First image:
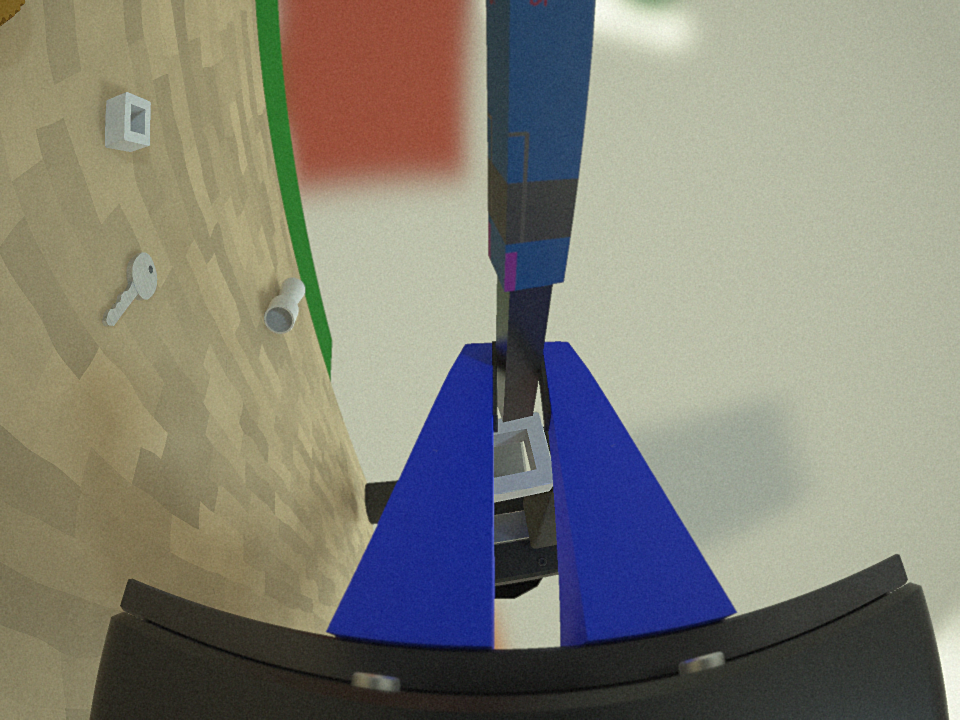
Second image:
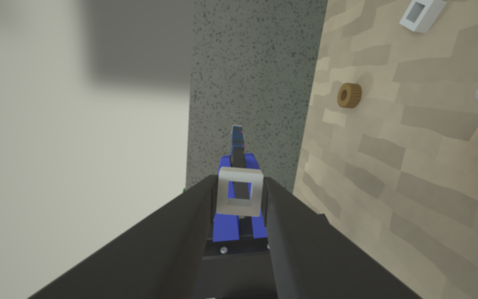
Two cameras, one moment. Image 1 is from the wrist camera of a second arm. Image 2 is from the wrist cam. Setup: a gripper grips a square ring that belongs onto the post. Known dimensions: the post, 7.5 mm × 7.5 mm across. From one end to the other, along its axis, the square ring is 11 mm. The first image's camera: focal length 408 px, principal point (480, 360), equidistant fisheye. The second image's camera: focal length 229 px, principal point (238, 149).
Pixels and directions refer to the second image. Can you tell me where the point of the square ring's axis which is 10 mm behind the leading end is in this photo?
(239, 193)

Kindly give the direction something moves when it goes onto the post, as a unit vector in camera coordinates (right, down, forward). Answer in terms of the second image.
[-0.02, -0.26, 0.96]

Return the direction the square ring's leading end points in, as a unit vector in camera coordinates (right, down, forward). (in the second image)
[0.01, -0.10, 0.99]

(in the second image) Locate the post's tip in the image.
(238, 170)

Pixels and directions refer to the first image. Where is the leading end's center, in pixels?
(510, 452)

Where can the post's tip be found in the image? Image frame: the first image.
(513, 406)

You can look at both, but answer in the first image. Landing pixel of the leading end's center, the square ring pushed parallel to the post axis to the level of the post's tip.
(513, 417)

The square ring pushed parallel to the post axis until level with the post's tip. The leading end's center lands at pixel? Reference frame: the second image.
(239, 174)

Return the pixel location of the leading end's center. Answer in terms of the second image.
(239, 187)

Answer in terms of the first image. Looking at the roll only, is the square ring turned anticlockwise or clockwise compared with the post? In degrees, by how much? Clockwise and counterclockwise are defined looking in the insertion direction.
3° anticlockwise

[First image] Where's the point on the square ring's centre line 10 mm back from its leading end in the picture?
(508, 462)

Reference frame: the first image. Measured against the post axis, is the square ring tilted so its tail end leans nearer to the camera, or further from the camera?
Further

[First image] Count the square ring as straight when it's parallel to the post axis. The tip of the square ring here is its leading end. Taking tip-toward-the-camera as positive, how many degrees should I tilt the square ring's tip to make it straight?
-10 degrees

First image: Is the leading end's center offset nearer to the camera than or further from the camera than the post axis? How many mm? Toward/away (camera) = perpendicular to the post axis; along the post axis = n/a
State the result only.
3.1 mm nearer

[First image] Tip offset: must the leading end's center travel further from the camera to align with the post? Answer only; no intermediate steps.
Yes

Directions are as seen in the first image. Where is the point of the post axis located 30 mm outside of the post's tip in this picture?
(508, 460)

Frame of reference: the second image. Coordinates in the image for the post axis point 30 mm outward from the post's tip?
(239, 191)
